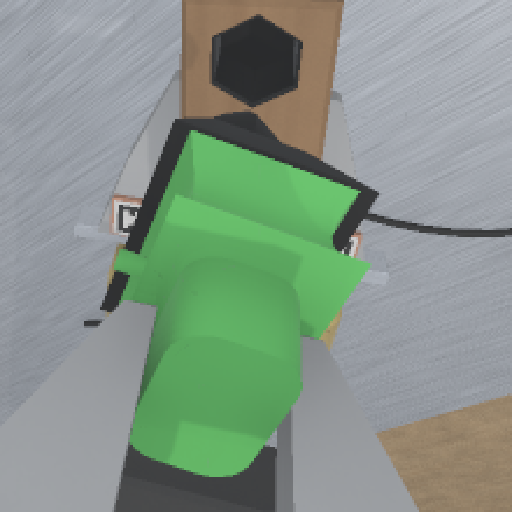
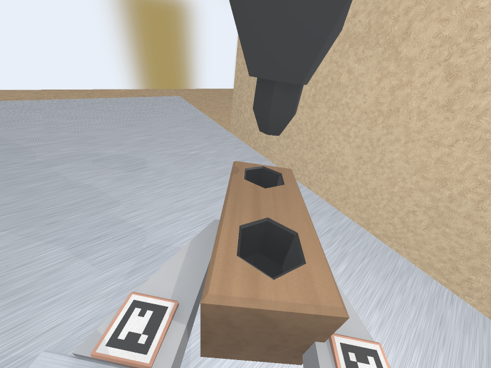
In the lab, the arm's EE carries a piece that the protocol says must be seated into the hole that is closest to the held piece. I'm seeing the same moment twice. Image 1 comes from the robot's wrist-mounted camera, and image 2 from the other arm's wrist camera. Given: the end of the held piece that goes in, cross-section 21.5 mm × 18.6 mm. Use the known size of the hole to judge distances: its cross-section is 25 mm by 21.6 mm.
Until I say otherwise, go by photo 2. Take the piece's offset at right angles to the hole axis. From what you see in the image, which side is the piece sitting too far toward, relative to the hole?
The left

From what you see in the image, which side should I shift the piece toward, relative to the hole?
The right

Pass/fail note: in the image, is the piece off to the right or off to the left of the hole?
Off to the left

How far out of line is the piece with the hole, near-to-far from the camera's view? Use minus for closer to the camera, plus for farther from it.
-5 mm

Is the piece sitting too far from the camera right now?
No

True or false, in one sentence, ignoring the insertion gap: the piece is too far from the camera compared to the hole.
False, it is not too far from the camera.
